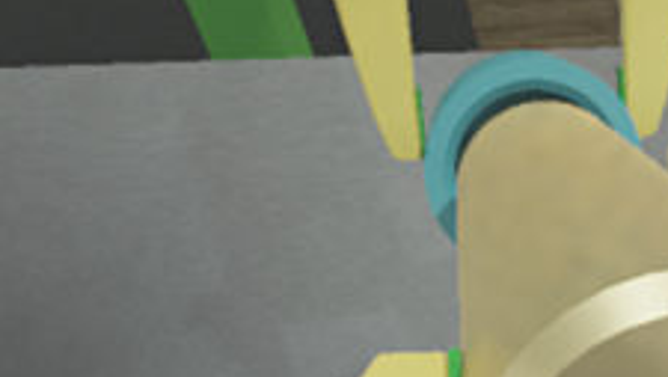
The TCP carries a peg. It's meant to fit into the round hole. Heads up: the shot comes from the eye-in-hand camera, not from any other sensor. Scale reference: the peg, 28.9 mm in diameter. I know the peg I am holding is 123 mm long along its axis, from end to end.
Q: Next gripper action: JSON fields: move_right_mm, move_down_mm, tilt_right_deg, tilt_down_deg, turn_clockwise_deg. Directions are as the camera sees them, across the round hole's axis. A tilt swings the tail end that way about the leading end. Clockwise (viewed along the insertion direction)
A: {"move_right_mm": 0.0, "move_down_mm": -0.1, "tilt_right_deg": 0, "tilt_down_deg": 0, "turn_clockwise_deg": 0}
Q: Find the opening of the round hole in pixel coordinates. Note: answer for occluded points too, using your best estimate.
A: (533, 170)
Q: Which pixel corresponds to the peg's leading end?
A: (542, 188)
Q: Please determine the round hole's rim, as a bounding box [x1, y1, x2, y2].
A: [454, 90, 611, 247]
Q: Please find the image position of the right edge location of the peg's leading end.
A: (616, 188)
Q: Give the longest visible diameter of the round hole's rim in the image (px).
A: 159 px
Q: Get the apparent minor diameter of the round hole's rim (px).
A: 154 px
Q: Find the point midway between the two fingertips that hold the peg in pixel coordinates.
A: (636, 366)
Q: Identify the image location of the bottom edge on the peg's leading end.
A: (540, 260)
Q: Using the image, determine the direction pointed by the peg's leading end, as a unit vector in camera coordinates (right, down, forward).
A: [0.02, -0.28, 0.96]
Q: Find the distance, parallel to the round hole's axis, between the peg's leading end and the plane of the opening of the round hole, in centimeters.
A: Hard to tell from nearly end-on: probably 1.10 to 3.30 cm. A side view would settle it.
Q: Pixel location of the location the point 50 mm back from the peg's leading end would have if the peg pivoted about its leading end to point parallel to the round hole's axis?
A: (575, 251)
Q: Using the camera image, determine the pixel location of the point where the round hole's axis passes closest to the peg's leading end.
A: (542, 188)
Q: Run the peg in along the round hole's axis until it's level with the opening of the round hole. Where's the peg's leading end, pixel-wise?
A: (533, 170)
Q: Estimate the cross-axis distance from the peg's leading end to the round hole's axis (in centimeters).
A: 0.01 cm
